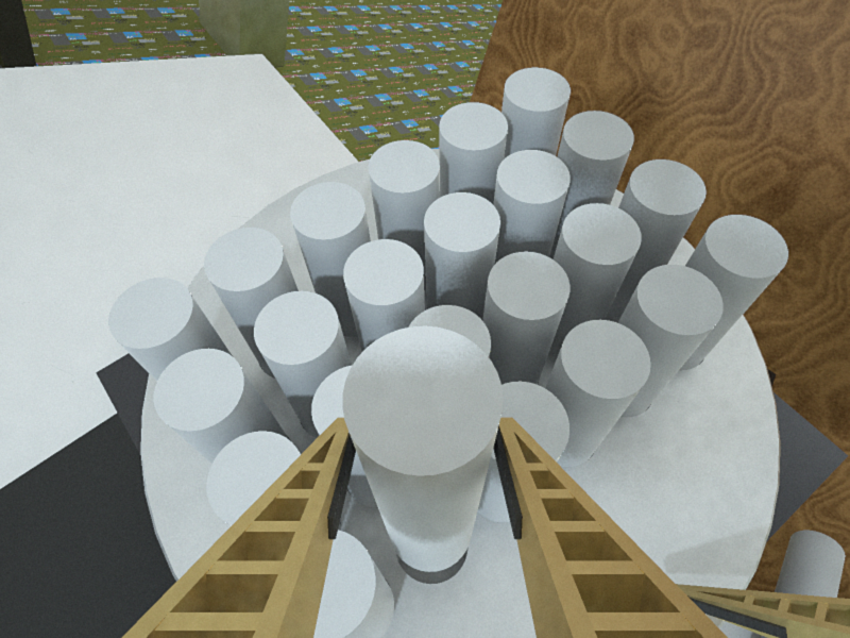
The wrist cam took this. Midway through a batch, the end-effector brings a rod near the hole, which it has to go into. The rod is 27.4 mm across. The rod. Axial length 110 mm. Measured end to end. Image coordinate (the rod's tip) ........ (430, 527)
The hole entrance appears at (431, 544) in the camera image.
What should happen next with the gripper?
It's lined up and straight, so slide it straight in.
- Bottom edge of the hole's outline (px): (431, 583)
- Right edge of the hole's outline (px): (468, 543)
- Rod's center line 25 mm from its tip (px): (429, 510)
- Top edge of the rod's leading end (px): (430, 485)
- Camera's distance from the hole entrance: 24.0 cm
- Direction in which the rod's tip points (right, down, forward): [0.02, 0.51, 0.86]
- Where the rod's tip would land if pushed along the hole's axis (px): (431, 544)
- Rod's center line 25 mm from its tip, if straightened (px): (429, 510)
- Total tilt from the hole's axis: 0 degrees
